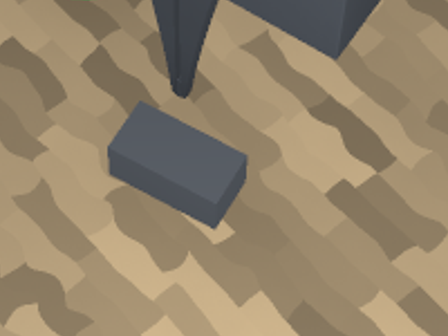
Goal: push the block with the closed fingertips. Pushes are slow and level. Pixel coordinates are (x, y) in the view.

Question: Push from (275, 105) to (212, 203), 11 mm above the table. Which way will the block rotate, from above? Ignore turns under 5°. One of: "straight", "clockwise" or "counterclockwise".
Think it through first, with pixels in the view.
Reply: In the view, it goes mostly down.
The center of mass is at (177, 164).
The push's line passes right of the center of mass.
Pushing down, right of the center of mass, turns it clockwise.
Answer: clockwise
